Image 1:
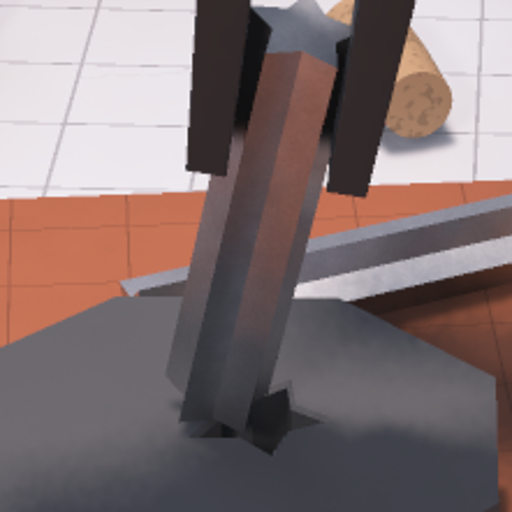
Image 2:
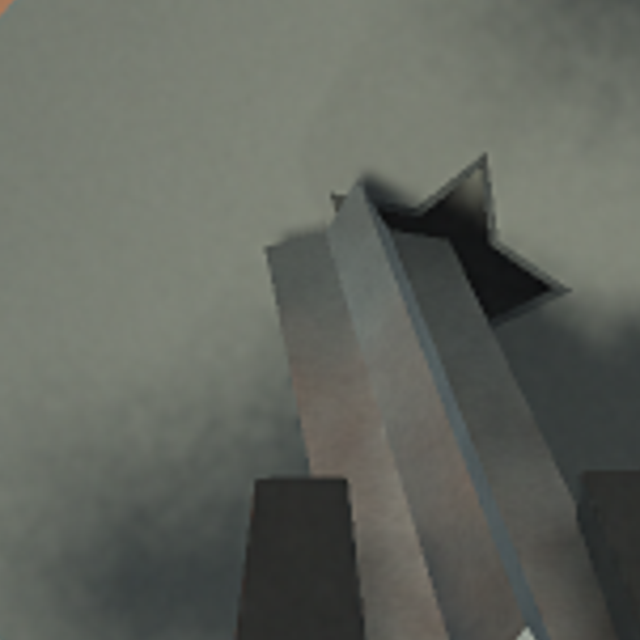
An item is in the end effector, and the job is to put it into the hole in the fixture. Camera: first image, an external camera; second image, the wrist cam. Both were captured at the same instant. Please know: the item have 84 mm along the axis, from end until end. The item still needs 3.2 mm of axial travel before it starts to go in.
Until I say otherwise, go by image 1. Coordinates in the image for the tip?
[215, 396]

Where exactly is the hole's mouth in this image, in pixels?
[258, 416]

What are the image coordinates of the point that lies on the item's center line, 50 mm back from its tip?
[266, 187]

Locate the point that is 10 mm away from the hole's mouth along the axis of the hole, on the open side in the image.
[255, 366]

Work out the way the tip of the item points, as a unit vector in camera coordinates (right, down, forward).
[-0.32, 0.66, 0.68]

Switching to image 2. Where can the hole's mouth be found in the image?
[434, 281]

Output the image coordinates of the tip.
[356, 272]

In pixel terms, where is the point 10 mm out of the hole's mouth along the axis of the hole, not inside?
[425, 291]

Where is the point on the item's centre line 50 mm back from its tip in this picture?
[432, 503]

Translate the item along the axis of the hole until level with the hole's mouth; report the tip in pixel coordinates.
[360, 269]

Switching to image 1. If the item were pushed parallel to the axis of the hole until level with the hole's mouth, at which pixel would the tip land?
[216, 412]

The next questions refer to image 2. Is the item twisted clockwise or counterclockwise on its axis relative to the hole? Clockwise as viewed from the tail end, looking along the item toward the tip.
counterclockwise

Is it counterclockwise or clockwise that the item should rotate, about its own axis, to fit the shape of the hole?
clockwise

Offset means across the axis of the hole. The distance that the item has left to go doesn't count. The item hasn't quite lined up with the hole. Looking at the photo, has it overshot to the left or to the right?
It has overshot to the left.

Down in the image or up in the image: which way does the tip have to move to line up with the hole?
down

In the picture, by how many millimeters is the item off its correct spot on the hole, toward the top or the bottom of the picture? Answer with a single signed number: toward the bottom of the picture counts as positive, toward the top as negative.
-1.1 mm

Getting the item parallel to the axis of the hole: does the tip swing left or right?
right

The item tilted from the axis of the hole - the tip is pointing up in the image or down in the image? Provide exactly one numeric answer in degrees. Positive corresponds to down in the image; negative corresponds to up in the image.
-14.2

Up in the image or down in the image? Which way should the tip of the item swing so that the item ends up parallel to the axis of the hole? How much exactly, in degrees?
down, 14.2°

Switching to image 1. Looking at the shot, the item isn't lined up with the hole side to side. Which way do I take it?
Right

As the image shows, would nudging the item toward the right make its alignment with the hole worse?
No
